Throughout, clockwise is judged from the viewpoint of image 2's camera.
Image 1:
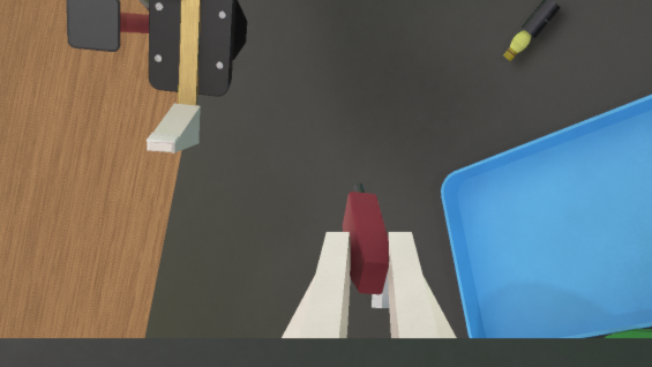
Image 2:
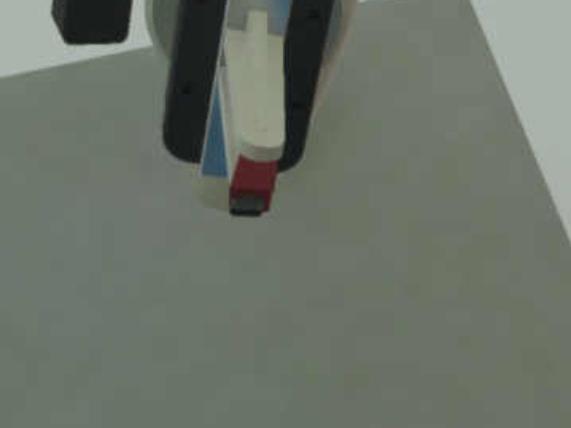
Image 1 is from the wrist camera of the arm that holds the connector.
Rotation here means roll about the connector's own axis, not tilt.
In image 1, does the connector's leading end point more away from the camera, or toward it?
Away
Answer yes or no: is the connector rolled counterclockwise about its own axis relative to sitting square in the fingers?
Yes
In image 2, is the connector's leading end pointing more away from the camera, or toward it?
Toward
